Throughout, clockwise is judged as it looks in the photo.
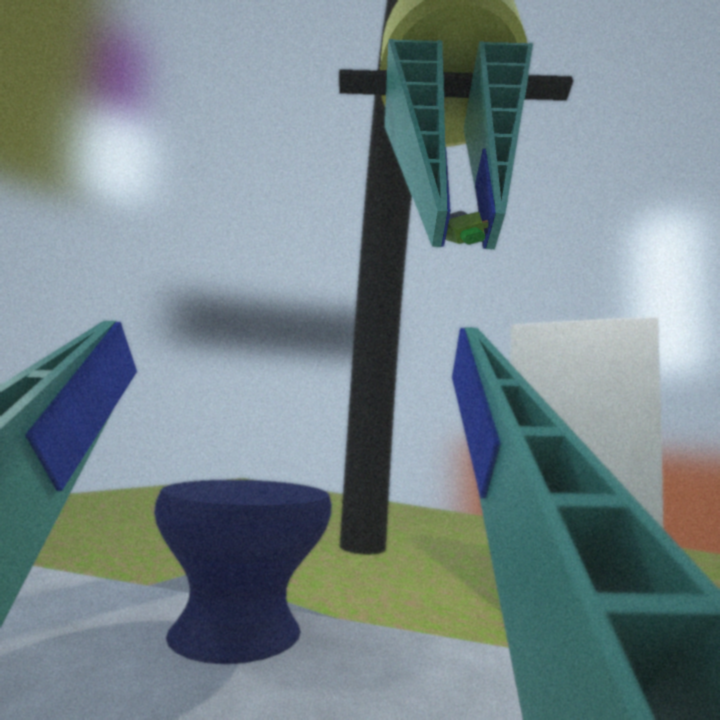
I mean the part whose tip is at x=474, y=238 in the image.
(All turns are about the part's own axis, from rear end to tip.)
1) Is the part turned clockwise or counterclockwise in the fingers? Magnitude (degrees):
Counterclockwise, 18°

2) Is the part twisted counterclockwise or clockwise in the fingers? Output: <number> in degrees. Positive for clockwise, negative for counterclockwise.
-18
